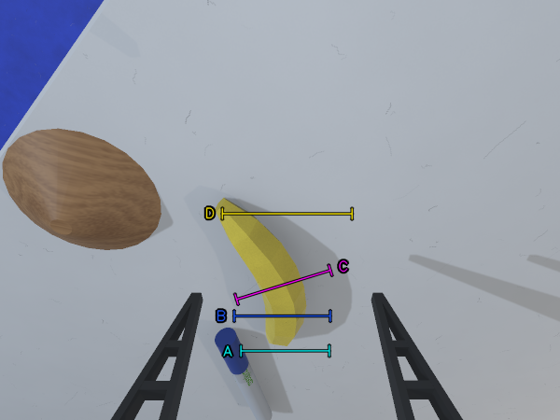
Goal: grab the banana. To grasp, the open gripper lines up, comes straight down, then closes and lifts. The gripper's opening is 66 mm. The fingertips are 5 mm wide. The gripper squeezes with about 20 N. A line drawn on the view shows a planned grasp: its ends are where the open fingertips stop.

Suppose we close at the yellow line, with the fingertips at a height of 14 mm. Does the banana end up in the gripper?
No.
